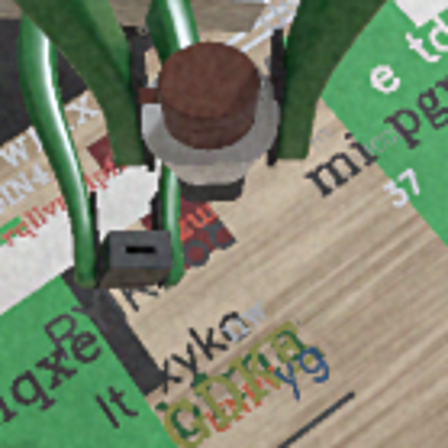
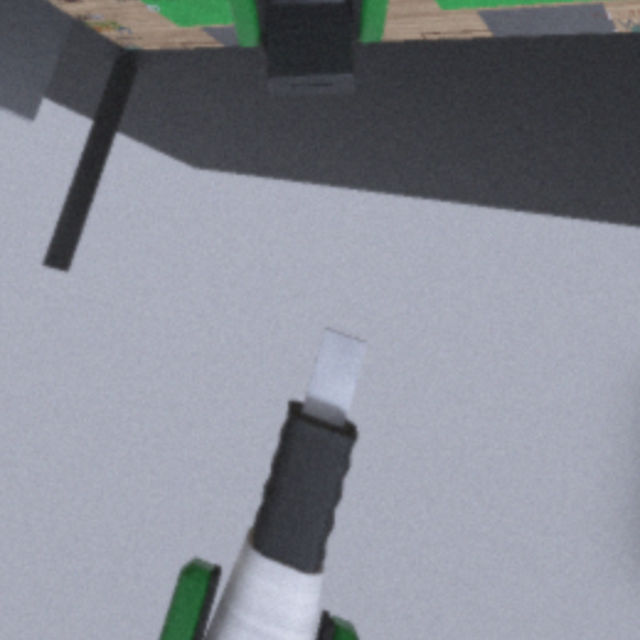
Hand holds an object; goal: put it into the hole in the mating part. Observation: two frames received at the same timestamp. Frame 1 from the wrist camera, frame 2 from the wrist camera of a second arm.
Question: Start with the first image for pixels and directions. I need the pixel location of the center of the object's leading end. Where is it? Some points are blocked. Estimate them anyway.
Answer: (211, 190)

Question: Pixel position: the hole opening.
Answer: (141, 249)

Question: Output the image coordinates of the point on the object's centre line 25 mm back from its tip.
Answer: (210, 168)

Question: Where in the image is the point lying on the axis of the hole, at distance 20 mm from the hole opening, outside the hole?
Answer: (159, 228)

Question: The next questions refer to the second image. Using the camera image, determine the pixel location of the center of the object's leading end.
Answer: (346, 335)

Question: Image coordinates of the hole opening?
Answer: (311, 86)

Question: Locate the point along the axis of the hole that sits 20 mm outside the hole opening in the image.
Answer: (314, 182)

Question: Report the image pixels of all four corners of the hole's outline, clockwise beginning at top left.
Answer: (291, 85), (331, 84), (331, 87), (291, 88)

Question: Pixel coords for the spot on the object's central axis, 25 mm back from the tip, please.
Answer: (306, 476)

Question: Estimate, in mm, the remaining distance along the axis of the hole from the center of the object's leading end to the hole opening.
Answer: 47.9 mm

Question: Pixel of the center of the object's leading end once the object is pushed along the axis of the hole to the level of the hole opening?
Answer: (334, 84)

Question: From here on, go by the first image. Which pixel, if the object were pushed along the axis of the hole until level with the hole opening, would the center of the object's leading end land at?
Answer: (157, 248)

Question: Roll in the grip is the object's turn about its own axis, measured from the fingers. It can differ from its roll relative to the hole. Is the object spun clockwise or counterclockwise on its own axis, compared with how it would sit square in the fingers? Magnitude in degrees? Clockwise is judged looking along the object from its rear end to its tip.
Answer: Can't tell exactly from this view: somewhere between 19° clockwise and 9° counterclockwise. I'd look again from closer, or from another side.

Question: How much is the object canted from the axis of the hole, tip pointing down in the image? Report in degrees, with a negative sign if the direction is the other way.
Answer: -10

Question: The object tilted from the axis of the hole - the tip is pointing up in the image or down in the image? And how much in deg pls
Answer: 10° up

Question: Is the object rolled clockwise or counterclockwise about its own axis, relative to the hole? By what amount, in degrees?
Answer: Can't tell exactly from this view: probably between 17° clockwise and 11° counterclockwise. A closer look or another angle would help.

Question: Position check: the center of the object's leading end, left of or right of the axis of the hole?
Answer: right

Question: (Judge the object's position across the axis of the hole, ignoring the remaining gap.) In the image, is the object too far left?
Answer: No

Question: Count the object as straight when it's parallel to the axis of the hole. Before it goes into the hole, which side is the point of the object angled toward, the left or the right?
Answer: It's angled toward the right.

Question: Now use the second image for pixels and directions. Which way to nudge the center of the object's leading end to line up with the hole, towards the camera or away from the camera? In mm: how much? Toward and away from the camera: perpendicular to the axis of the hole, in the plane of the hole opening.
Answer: 0.3 mm away
